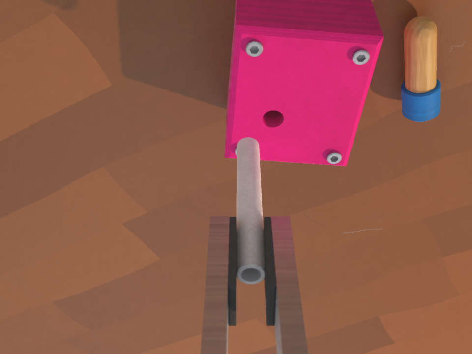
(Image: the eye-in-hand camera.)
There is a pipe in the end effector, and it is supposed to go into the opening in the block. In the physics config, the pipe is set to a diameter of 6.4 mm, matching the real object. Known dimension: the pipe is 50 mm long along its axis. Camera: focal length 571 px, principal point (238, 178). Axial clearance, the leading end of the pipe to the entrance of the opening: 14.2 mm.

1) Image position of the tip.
(248, 146)

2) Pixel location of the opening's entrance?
(273, 118)

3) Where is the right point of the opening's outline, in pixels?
(283, 118)

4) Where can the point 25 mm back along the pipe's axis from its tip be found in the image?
(249, 201)

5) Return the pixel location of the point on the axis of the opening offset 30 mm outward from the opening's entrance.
(276, 186)

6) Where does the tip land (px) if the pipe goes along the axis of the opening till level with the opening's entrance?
(247, 116)

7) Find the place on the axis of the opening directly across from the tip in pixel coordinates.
(274, 148)

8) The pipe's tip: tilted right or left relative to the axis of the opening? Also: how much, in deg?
Left, 1°

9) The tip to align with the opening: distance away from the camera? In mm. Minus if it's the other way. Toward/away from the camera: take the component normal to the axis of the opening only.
1

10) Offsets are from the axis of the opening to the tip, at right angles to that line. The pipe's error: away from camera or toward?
Toward the camera.

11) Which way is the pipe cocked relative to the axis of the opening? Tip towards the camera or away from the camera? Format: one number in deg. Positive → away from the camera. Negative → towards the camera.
6

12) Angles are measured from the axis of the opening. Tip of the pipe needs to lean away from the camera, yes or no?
No

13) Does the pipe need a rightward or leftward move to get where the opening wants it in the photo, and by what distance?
Rightward, 8 mm
